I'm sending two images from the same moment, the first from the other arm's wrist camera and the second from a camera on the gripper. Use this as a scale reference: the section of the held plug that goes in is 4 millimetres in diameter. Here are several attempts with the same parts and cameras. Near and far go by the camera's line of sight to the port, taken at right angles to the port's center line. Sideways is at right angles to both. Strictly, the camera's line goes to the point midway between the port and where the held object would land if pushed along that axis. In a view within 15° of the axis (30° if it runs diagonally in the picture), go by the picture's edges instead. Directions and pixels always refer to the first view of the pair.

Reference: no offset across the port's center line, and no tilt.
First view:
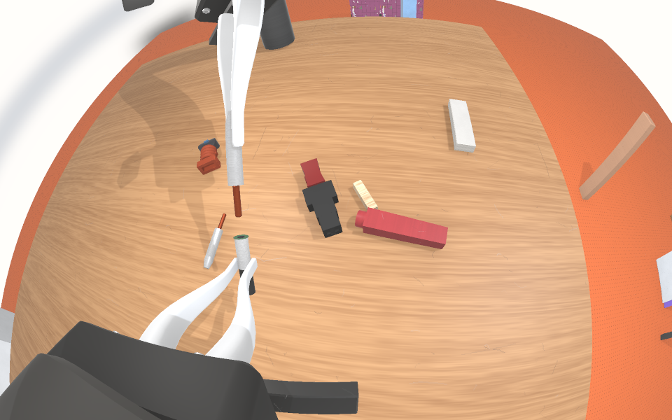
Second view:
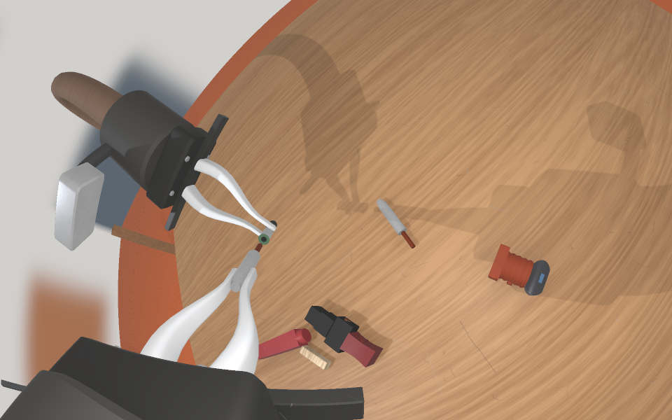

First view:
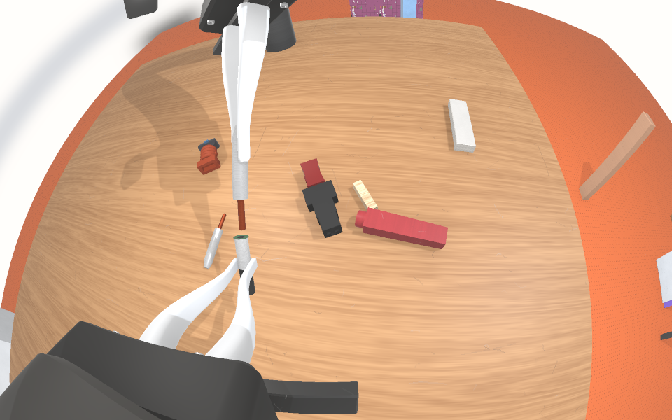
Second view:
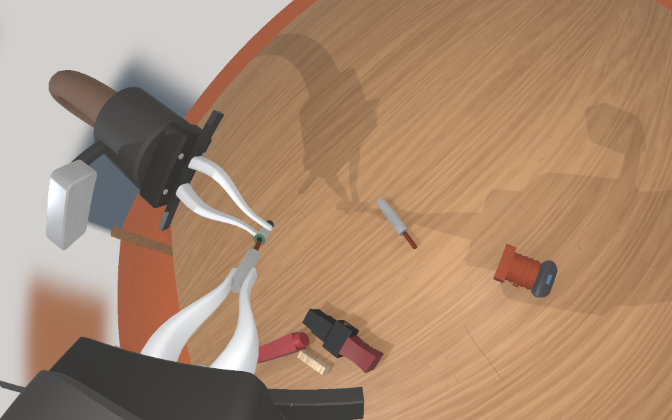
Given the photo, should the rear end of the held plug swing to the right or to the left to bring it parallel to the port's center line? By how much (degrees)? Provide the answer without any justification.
2.4 deg left

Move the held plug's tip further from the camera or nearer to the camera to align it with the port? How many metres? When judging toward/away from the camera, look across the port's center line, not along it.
0.001 m nearer

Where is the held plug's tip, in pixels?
(242, 229)
